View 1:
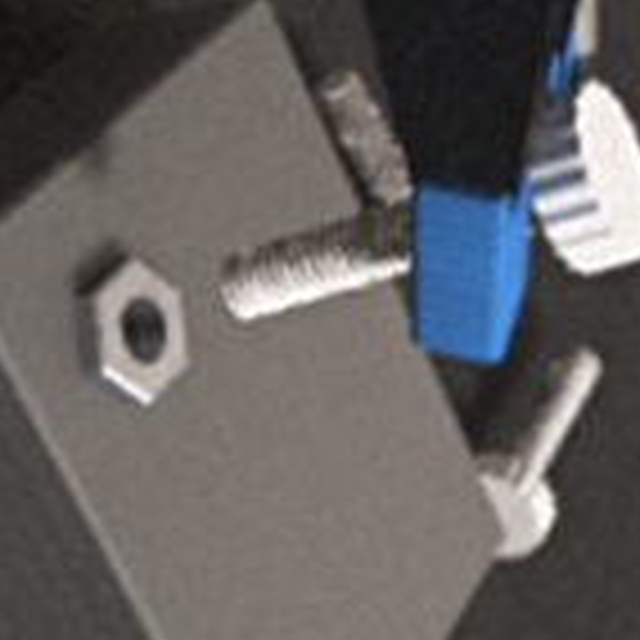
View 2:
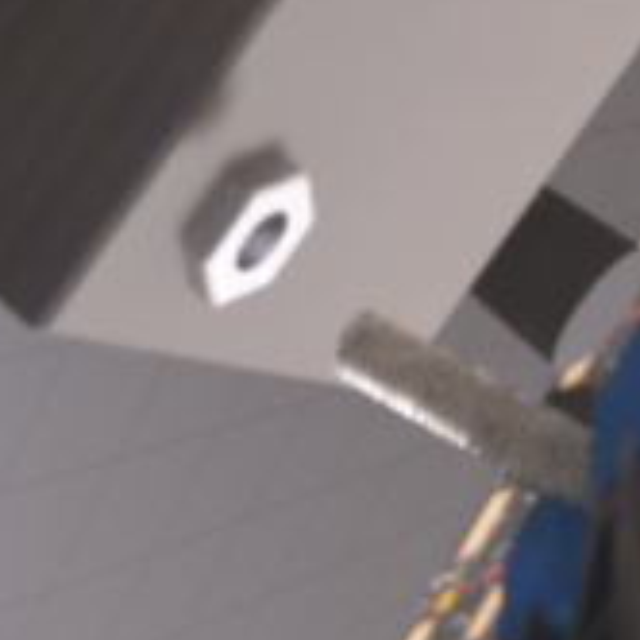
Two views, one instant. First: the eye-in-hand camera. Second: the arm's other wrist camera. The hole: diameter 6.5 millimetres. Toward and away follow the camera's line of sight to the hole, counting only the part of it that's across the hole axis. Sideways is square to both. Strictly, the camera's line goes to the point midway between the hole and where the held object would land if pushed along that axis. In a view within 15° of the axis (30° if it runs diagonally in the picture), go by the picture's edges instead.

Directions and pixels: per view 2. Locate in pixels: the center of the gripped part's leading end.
(354, 341)
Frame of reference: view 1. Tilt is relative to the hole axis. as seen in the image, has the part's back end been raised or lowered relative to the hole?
it's been raised.
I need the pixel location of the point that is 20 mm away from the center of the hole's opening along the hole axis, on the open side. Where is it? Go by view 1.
(320, 302)
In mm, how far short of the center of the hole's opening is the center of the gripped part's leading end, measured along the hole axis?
13.3 mm
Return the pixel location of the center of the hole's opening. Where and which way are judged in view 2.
(262, 241)
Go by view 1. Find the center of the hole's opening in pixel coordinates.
(144, 329)
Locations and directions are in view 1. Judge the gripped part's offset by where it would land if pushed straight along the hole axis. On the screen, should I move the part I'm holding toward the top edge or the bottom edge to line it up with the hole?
bottom
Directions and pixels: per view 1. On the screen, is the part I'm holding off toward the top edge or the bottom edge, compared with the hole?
top
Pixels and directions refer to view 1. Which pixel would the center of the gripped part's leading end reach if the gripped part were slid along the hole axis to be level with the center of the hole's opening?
(122, 305)
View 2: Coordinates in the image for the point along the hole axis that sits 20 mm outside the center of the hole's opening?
(437, 382)
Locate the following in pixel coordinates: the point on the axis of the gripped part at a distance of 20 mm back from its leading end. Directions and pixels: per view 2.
(559, 456)
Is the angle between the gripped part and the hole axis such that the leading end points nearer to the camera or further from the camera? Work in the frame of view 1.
nearer
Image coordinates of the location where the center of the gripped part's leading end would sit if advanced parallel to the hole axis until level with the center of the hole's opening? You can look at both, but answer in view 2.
(237, 246)
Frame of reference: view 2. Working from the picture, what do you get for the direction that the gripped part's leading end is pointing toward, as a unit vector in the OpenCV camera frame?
[-0.83, -0.41, 0.37]
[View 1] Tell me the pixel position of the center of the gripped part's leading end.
(238, 286)
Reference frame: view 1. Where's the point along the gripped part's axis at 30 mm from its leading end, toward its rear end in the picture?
(549, 189)
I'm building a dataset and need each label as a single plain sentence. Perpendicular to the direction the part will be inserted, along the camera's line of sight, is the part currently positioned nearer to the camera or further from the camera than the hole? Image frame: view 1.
It is positioned nearer to the camera.
